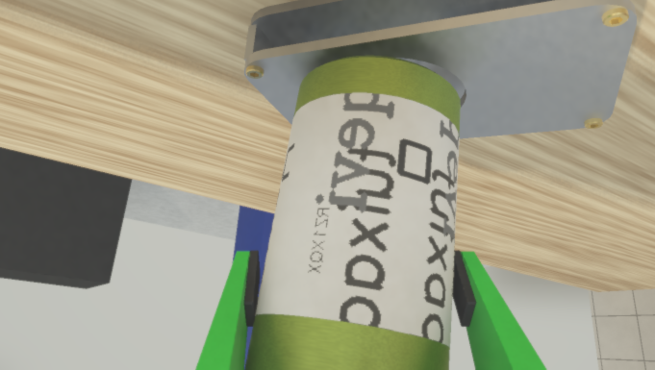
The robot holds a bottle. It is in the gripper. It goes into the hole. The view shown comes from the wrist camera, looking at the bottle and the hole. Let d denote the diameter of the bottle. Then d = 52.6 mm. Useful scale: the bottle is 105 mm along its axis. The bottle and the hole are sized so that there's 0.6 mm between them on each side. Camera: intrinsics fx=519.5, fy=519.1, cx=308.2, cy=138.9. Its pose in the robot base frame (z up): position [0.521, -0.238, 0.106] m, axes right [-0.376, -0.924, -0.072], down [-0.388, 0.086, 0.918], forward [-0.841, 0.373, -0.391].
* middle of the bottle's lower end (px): (378, 97)
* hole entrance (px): (386, 99)
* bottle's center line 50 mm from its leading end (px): (360, 245)
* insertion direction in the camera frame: [0.07, -0.92, 0.39]
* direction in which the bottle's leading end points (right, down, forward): [0.16, -0.90, 0.41]
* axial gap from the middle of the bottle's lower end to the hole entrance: 4.0 mm
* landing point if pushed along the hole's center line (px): (378, 87)
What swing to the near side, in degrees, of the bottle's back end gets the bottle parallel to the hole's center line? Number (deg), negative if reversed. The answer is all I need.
-2.3
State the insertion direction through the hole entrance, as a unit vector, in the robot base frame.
[0.00, 0.00, -1.00]
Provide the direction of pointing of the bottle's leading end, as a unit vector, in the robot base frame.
[-0.06, -0.07, -1.00]
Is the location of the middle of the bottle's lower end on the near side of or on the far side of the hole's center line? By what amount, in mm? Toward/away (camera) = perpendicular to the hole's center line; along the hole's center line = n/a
near side, 8.5 mm
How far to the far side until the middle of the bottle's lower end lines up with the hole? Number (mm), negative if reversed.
8.5
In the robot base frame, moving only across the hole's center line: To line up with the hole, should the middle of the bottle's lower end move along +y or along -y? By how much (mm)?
-y, 0.3 mm
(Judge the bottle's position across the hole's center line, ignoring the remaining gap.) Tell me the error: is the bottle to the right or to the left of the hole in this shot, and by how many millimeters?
To the left, 2.6 millimeters
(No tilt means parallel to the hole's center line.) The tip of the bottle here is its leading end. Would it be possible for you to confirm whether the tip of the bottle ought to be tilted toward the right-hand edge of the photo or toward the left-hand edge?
It ought to be tilted toward the left-hand edge.
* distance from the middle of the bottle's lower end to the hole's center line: 8.9 mm
